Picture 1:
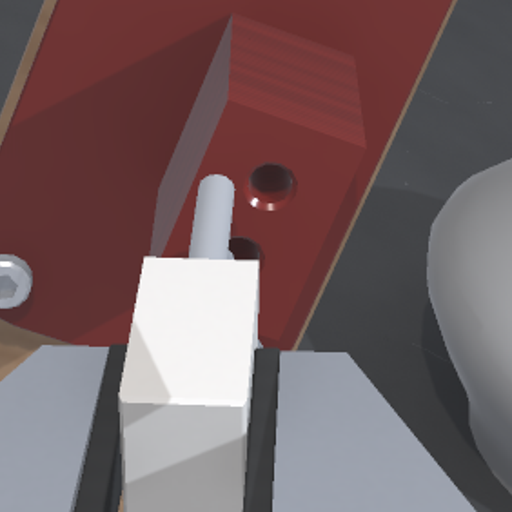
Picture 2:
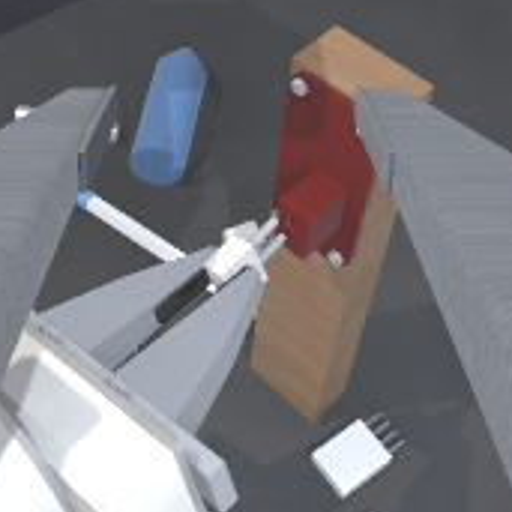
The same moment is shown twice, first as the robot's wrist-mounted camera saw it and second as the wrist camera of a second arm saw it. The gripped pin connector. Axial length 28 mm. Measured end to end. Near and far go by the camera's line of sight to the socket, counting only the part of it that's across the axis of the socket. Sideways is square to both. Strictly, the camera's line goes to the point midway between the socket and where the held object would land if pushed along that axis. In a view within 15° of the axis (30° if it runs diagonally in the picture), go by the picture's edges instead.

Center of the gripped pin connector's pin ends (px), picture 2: (279, 228)
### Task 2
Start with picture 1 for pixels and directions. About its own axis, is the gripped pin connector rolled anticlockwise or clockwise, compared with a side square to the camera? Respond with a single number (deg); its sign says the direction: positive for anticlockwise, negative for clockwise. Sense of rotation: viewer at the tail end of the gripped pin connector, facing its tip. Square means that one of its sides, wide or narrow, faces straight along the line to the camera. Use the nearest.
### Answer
6
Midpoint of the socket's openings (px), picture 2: (291, 230)
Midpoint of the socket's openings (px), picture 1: (253, 223)
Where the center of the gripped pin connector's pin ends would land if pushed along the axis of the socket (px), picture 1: (217, 211)
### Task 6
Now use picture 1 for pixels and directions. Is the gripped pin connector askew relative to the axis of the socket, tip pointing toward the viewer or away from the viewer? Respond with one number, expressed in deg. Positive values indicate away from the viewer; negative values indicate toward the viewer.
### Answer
-10
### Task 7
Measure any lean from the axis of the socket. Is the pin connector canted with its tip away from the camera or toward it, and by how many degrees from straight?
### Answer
Tip toward the camera, 10°
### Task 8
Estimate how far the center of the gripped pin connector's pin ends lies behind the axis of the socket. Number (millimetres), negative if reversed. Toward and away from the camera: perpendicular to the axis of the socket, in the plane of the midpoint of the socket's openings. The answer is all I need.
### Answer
-1.1
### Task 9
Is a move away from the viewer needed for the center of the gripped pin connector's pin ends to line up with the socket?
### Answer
Yes
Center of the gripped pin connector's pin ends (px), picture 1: (216, 224)
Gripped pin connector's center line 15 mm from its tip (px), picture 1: (201, 350)
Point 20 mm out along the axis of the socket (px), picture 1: (252, 359)
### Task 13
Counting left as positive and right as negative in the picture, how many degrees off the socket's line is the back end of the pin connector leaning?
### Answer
3°
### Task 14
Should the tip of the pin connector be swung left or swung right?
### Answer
It should be swung left.
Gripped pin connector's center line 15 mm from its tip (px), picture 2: (248, 259)
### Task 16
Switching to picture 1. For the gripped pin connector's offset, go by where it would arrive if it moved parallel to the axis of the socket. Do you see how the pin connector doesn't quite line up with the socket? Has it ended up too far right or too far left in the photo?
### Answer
It's ended up too far left.
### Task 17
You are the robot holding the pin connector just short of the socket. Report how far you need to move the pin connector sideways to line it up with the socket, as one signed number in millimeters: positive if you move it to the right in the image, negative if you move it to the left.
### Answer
+3.3 mm
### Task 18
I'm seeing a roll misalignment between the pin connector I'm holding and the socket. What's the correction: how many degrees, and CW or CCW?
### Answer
21° CW
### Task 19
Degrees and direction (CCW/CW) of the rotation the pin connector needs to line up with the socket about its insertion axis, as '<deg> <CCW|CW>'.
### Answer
21 CW
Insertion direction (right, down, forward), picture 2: [0.68, -0.49, 0.54]
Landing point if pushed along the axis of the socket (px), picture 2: (283, 224)
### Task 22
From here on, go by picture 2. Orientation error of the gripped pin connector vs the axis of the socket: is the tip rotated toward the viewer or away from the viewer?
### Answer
Toward
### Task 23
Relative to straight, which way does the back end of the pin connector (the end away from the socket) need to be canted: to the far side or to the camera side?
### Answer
Camera side
